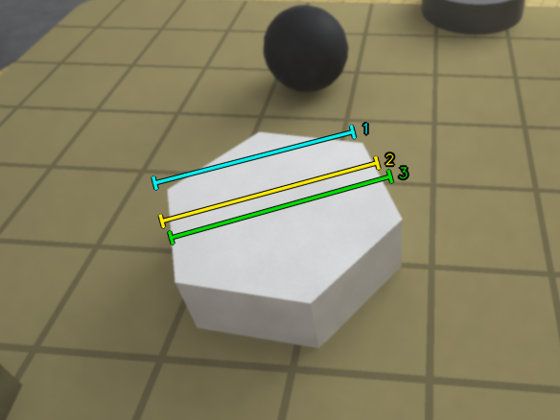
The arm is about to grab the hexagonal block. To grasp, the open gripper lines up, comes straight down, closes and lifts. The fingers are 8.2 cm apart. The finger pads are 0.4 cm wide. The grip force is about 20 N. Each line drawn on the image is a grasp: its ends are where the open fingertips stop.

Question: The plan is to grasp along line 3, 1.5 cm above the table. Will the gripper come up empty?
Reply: No.
